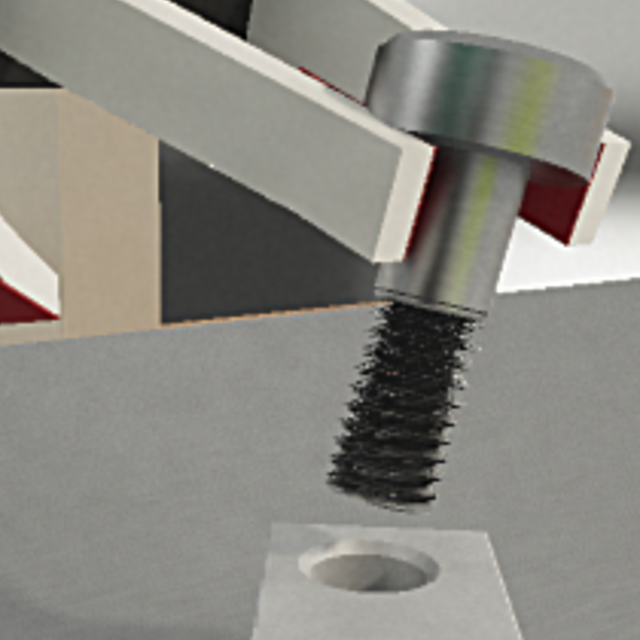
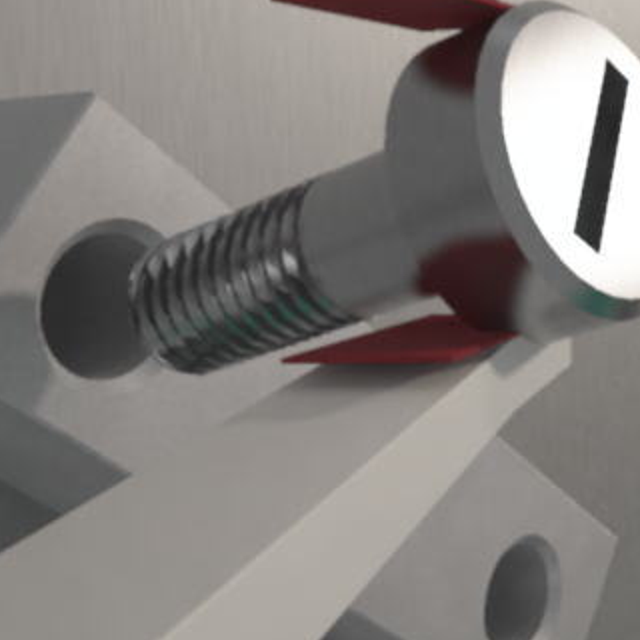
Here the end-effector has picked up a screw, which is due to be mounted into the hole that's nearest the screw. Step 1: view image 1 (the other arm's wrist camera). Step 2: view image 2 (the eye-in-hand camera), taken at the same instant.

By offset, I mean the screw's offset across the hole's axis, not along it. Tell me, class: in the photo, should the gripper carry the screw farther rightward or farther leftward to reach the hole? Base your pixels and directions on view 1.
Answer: It should carry it farther leftward.
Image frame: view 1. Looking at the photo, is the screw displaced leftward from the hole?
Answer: No
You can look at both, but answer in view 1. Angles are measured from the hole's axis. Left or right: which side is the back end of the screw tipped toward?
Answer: Right
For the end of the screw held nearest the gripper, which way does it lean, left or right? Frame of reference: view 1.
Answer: right
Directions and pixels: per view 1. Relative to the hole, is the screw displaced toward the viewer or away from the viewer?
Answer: Toward the viewer
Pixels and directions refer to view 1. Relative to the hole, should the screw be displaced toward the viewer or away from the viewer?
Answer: Away from the viewer
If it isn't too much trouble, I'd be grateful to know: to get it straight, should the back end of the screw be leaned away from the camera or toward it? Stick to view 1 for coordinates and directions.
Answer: Toward
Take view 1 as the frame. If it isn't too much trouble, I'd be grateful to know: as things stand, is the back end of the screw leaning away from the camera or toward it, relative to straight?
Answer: Away
